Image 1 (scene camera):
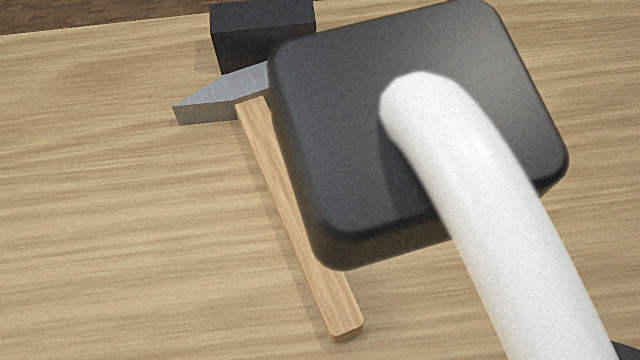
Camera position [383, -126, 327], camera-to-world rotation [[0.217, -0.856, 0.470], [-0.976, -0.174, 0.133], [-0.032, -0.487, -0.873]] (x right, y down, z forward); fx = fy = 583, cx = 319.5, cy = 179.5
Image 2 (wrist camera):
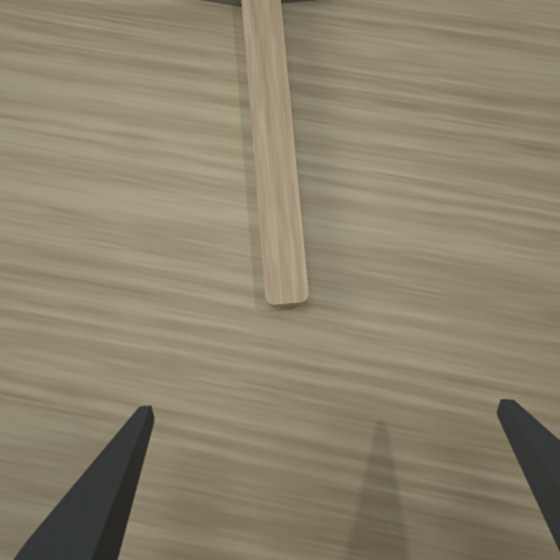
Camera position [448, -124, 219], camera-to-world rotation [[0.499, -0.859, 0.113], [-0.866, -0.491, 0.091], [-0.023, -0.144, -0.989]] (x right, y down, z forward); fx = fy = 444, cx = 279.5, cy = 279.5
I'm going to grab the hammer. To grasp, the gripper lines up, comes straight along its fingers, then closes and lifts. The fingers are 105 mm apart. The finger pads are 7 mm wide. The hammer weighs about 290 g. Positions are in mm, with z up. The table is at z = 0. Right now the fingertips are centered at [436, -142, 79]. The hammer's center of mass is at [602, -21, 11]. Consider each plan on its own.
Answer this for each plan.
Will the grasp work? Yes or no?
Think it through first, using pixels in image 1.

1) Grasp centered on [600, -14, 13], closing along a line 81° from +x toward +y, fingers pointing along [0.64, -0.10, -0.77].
Open fingertips: [173, 80] and [315, 123]
Their height above the table: 13 mm
Way in: clear.
The fingers overlap it by 14 mm from their tips.
They meet a corner or a slope.
That's too steep for friction to hold.
Answer: No

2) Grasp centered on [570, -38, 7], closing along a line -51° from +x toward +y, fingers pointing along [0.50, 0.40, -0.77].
Open fingertips: [190, 182] and [338, 120]
Their height above the table: 7 mm
Way in: clear.
The fingers overlap it by 16 mm from their tips.
Width at the pads: 20 mm
Once gripped, the pads press on it head-on.
Weight: about 290 g
Center of mass: [253, 103]
The pads can hold that.
Answer: Yes

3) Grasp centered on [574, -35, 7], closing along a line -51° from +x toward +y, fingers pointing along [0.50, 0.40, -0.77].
Open fingertips: [187, 176] and [334, 114]
Their height above the table: 7 mm
Way in: clear.
The fingers overlap it by 15 mm from their tips.
Width at the pads: 20 mm
Once gripped, the pads press on it head-on.
Weight: about 290 g
Center of mass: [253, 103]
The pads can hold that.
Answer: Yes
